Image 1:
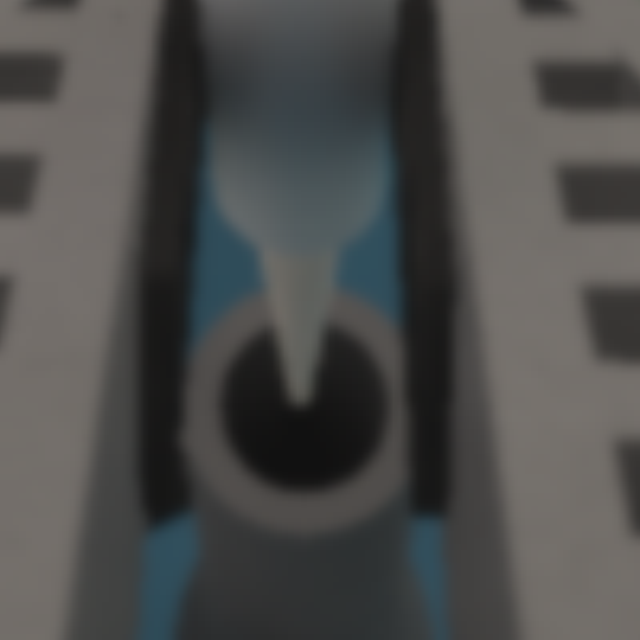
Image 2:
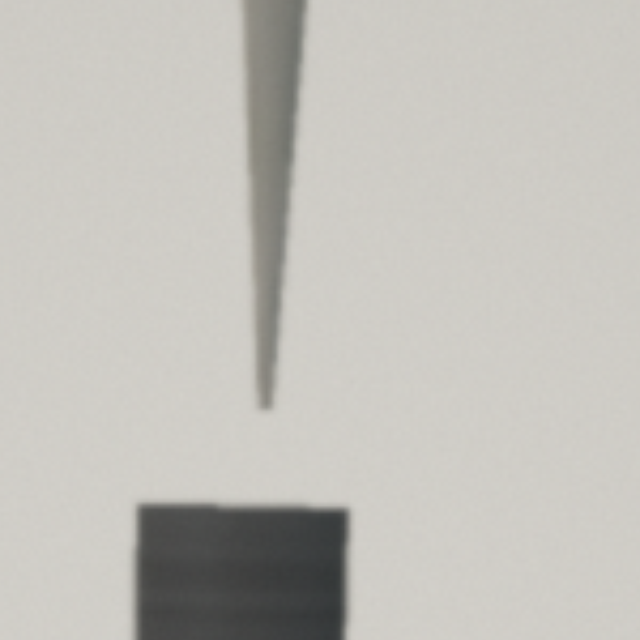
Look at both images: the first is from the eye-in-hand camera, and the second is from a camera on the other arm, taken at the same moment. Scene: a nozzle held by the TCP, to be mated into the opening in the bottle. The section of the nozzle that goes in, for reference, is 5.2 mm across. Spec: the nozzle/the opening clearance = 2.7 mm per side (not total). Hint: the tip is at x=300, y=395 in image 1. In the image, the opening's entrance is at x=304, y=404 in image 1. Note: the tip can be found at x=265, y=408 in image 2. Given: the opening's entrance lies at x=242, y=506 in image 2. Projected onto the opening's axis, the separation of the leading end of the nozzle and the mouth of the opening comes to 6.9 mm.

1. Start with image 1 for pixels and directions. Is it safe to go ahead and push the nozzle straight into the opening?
Yes. It's lined up and straight, so guide it straight in.
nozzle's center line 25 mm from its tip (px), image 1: x=299, y=240
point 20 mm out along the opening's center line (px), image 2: x=248, y=221
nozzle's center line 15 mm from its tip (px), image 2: x=270, y=191
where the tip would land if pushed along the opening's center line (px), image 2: x=262, y=506
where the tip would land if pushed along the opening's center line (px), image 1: x=300, y=431
